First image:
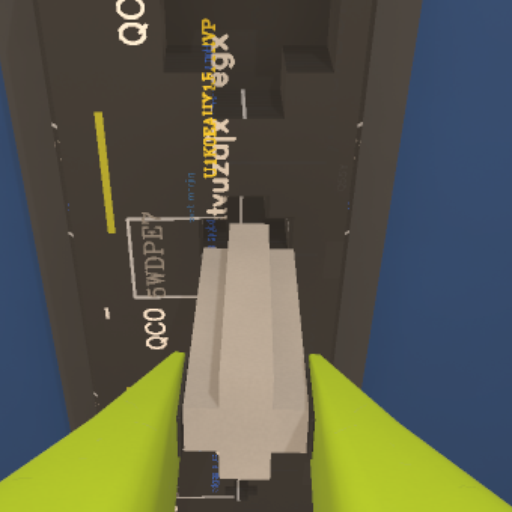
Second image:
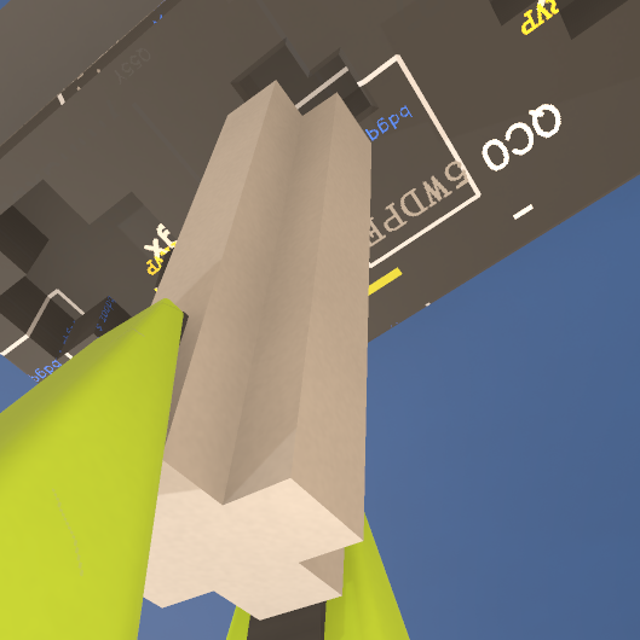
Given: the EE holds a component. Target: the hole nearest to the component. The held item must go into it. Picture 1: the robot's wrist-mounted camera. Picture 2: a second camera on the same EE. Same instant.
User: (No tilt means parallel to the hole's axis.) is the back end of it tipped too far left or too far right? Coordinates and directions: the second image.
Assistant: left
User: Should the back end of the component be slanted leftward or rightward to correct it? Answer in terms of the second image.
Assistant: It should be slanted rightward.
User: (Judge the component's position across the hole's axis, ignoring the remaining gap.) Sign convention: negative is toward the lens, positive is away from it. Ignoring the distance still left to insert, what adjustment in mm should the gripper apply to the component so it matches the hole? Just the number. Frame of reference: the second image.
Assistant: -0.9
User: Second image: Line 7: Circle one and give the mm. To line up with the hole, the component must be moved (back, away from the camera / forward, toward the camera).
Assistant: Forward, toward the camera, 0.9 mm
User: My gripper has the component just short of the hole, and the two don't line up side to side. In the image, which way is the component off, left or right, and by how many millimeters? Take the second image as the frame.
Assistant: Left, 1.7 mm
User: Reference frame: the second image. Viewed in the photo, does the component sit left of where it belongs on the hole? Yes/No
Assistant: Yes
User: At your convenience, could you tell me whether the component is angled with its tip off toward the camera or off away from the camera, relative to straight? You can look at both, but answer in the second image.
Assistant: Toward
